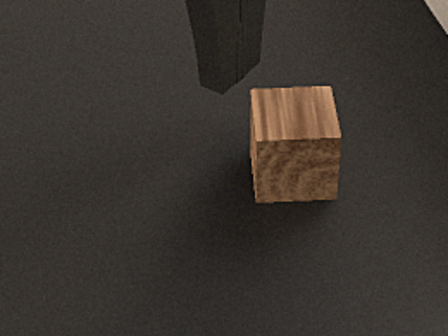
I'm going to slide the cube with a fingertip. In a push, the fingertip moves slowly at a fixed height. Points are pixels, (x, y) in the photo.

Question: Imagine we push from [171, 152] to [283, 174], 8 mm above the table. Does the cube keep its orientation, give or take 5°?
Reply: No.
